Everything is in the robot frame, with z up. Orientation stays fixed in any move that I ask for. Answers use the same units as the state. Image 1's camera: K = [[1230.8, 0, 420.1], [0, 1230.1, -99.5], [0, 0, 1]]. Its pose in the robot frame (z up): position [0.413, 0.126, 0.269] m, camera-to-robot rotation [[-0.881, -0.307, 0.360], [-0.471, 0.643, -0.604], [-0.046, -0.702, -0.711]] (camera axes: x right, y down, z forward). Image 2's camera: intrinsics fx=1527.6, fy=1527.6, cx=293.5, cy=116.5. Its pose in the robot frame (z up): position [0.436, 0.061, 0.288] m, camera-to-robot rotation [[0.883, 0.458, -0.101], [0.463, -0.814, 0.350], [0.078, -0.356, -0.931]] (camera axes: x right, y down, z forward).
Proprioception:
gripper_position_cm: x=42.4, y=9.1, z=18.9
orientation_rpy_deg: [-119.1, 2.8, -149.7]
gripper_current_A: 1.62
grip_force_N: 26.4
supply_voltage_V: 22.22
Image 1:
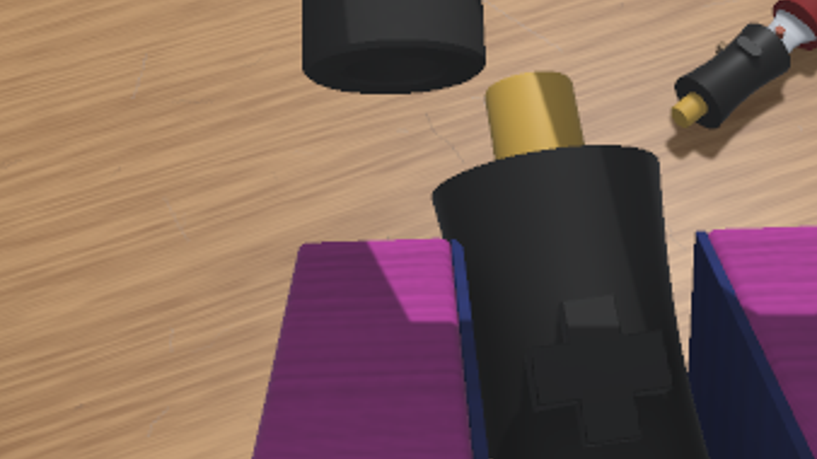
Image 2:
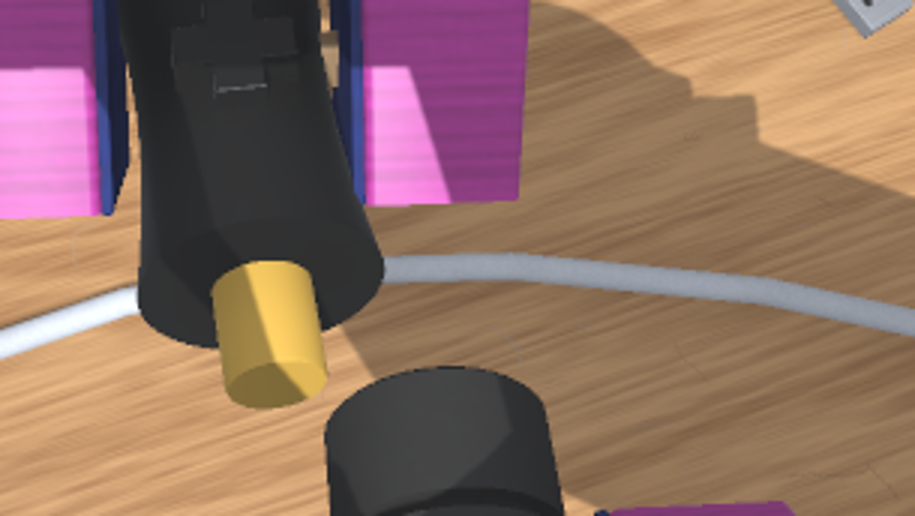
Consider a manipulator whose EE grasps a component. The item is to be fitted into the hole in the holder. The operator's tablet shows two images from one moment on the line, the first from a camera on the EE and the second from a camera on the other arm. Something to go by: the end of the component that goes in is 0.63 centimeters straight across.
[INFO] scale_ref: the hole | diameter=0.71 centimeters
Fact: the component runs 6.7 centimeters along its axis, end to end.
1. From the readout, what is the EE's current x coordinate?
42.4 cm
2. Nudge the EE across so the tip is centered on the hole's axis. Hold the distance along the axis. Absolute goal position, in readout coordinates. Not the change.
x=43.2, y=9.5, z=18.8
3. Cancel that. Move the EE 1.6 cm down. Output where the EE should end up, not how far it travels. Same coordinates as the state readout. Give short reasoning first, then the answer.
Now at x=42.4, y=9.1, z=18.9
Move by x=0.0, y=0.0, z=-1.6
x: 42.4 + 0.0 = 42.4
y: 9.1 + 0.0 = 9.1
z: 18.9 - 1.6 = 17.3
Answer: x=42.4, y=9.1, z=17.3
